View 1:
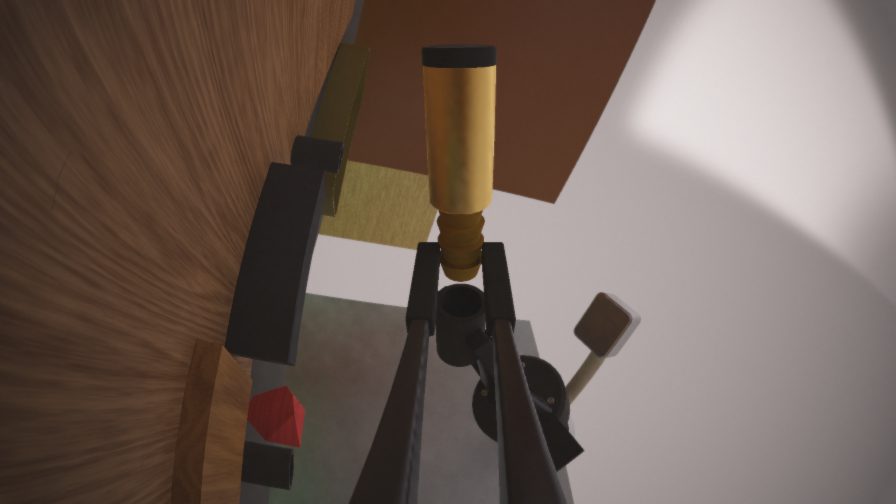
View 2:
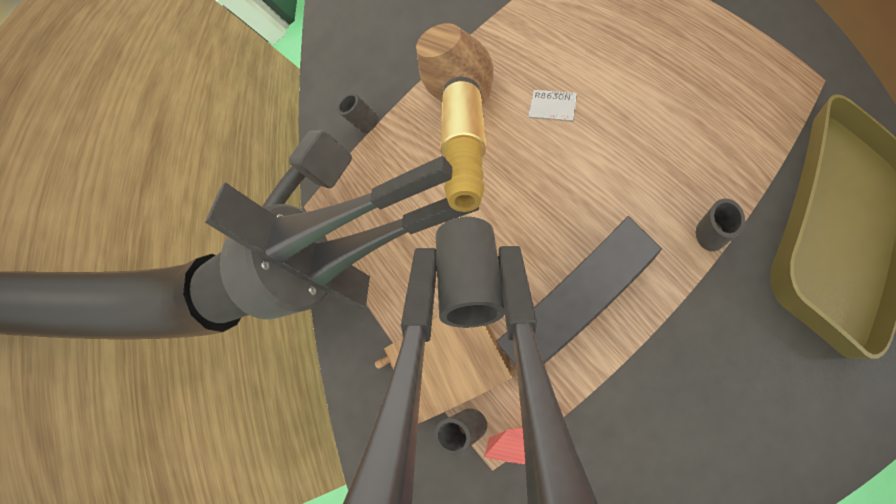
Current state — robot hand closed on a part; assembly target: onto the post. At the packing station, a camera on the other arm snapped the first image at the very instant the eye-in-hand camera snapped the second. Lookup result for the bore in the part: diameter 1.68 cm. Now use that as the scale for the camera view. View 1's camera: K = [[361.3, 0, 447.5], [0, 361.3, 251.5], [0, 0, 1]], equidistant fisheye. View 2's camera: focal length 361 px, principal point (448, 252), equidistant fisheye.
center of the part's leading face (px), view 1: (461, 301)
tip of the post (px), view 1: (460, 270)
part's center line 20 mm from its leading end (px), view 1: (460, 332)
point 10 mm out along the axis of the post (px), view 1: (460, 290)
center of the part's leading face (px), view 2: (464, 234)
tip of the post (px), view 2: (464, 201)
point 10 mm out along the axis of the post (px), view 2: (465, 222)
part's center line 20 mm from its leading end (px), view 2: (469, 282)
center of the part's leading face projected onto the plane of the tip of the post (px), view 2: (464, 201)
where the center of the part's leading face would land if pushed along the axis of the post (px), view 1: (461, 270)
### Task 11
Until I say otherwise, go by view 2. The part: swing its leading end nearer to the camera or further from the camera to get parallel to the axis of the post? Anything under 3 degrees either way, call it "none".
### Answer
none
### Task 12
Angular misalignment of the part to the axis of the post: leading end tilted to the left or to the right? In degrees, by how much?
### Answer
3.7 degrees left
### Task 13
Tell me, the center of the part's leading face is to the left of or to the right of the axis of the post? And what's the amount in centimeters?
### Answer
0.0 cm
